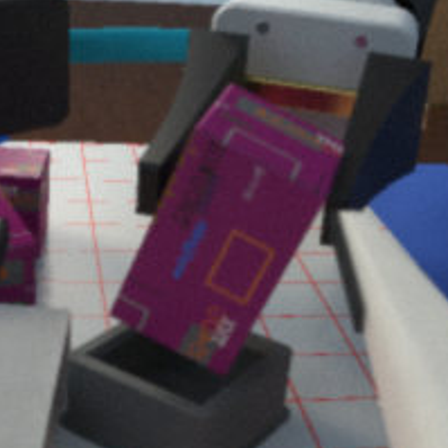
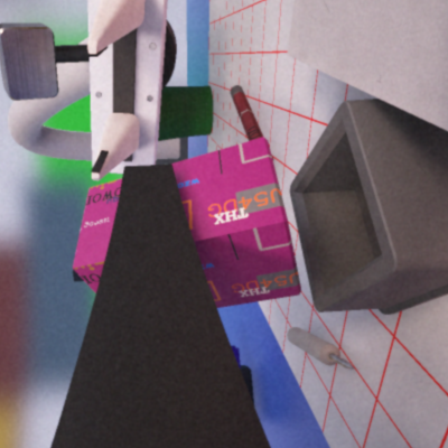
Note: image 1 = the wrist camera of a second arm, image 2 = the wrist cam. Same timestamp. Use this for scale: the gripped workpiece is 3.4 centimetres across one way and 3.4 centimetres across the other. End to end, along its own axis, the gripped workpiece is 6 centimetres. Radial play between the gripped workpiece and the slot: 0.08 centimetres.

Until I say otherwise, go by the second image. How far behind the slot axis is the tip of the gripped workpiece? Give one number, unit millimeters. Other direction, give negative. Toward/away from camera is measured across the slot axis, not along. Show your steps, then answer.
The second image: leading end at [285, 215], slot at [328, 217]
The first image: leading end at [183, 314], slot at [182, 351]
Let g be the gap along the axis, d the offset away from the second image's camera, and s the offset downward in the second image
s ≈ -1.3 mm
In the second image it looks 11.6 mm out along the axis: 0.91 g + 0.42 d = 11.6
In the first image it looks 10.2 mm out along the axis: 0.87 g - 0.42 d + 0.28 s = 10.2
Solving: g = 12.5 mm, d = 0.6 mm
Final answer: 0.6
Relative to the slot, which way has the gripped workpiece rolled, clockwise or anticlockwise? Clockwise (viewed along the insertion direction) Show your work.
Across its leading end, its midline runs from [276, 179] to [295, 259]
Matched to the slot, that would run from [274, 169] to [297, 267]
So it's rolled about 19° anticlockwise
Final answer: Anticlockwise
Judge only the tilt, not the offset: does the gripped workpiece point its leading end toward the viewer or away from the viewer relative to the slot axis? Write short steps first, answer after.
If it were straight, the gripped workpiece would be seen about 71° from end-on
It's seen about 89° from end-on
Its rear end leans 89 - 71 = 18° away from the viewer, so its leading end points toward the viewer
Final answer: Toward
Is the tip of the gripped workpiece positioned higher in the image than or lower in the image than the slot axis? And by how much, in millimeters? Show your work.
Leading end at [285, 215], slot at [328, 217]
Gap along the axis ≈ 12.5 mm
Pushed straight in, it lands at [327, 213]
Its miss has a component of 4.3 px toward the top of the picture
Scale that way ≈ 3.4 px/mm
Offset = 4.3 / 3.4 = 1.3 mm
Final answer: Higher, 1.3 mm
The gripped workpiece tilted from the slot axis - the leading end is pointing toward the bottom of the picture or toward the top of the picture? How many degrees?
Up, 10°
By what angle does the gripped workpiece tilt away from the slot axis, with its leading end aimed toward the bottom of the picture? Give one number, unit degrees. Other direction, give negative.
-10
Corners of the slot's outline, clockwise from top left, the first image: [93, 354], [167, 310], [268, 349], [200, 400]
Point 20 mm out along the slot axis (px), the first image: [188, 288]
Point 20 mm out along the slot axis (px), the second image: [260, 221]
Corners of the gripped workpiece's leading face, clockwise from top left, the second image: [268, 140], [288, 220], [301, 290], [283, 212]
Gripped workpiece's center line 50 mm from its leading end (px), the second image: [130, 250]
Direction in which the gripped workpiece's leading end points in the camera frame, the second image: [0.92, -0.21, -0.32]
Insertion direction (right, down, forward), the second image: [1.00, -0.06, -0.01]
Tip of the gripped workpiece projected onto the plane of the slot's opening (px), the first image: [180, 353]
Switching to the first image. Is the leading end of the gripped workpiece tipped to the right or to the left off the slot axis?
Left
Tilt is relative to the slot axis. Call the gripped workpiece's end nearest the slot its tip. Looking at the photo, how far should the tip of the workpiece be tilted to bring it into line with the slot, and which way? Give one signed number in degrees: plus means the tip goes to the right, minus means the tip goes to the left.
18°
